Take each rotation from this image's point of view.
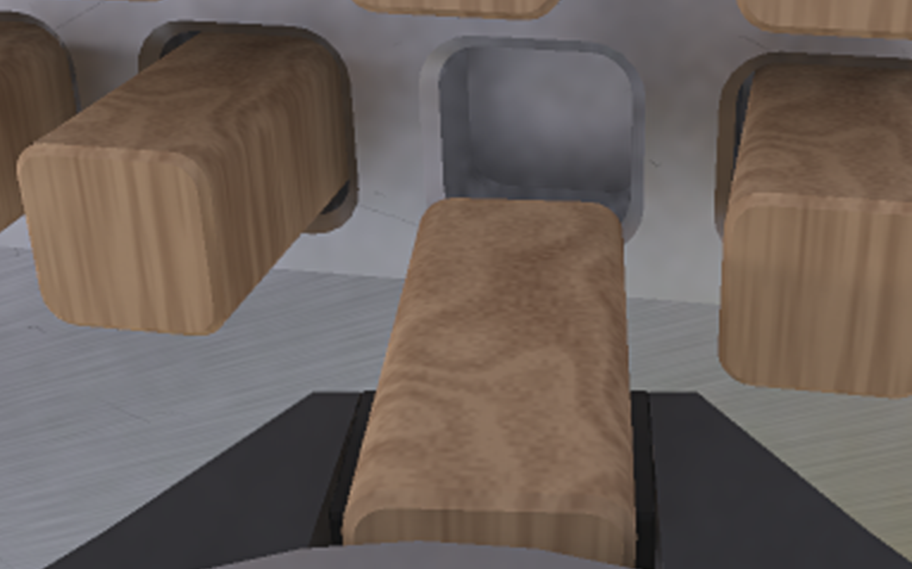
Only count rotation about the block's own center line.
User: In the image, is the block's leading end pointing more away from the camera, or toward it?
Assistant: Away
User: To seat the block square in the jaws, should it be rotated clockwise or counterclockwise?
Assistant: Counterclockwise
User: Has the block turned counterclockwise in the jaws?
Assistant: No
